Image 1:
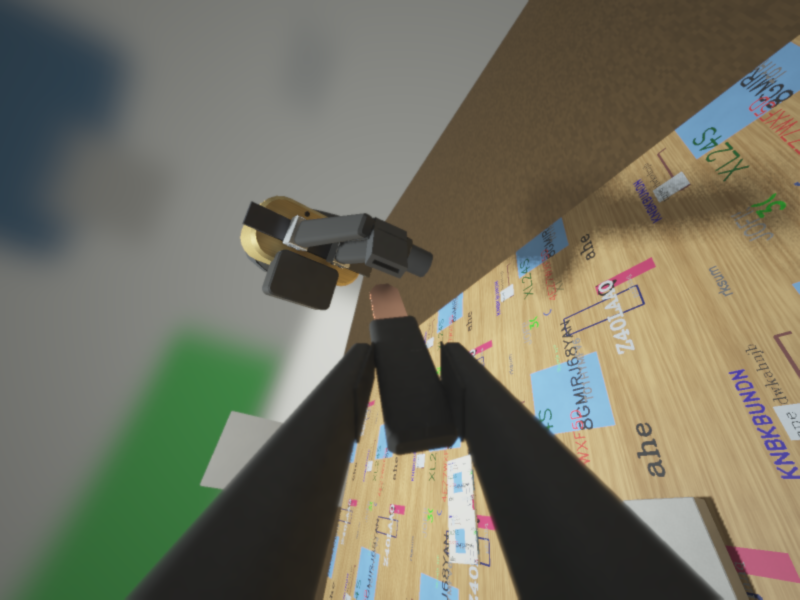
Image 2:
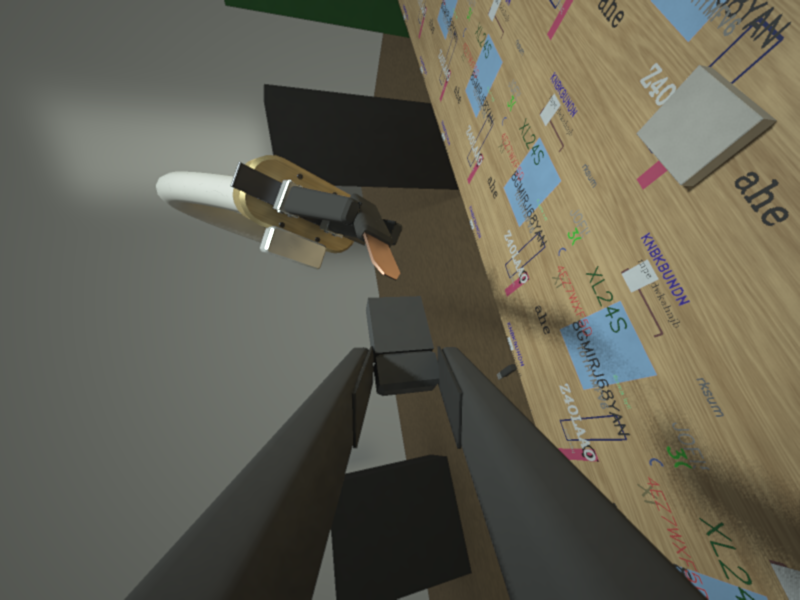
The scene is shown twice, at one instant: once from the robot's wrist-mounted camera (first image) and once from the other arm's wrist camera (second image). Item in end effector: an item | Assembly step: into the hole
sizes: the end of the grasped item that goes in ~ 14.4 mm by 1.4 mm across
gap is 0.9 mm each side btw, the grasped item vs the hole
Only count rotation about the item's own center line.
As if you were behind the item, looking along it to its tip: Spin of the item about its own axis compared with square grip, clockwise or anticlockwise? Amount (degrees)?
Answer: 0 degrees
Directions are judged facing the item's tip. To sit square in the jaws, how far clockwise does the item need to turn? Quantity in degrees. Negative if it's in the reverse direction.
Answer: 0
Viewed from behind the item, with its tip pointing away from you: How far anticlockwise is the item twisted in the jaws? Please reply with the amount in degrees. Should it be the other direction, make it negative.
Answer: 0
